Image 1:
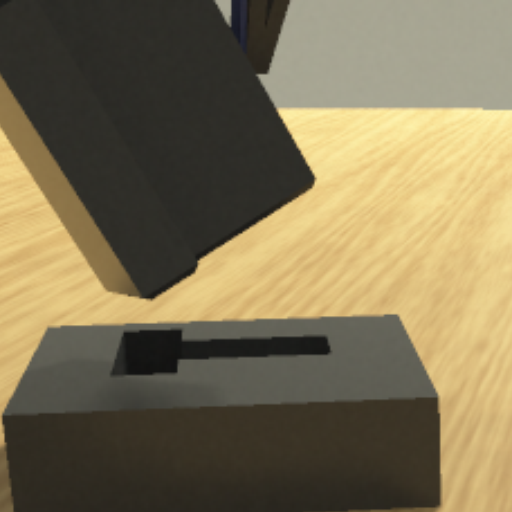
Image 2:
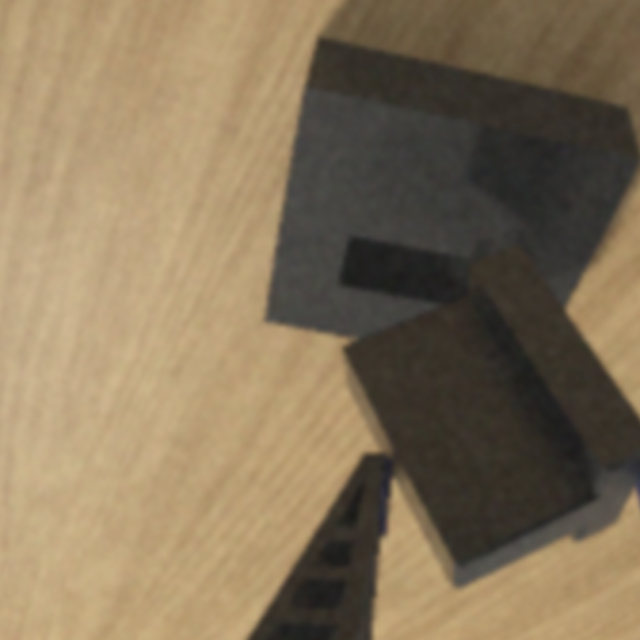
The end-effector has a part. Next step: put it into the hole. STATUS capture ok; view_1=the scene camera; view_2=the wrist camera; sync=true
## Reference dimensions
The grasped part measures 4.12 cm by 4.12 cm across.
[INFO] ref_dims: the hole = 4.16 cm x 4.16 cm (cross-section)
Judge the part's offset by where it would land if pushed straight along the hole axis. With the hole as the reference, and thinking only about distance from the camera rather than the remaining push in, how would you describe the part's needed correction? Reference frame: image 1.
Further from the camera
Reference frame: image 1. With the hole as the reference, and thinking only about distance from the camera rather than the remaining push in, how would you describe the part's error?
Closer to the camera than the target
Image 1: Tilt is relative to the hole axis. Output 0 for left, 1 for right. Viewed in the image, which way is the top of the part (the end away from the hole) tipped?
0
